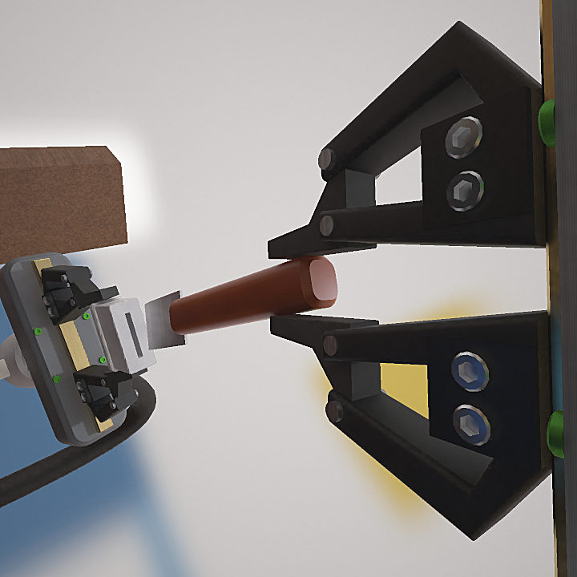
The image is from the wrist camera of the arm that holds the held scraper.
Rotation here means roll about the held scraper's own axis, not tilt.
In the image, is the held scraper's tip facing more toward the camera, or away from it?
away
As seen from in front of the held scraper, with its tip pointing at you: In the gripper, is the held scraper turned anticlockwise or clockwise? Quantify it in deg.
0°
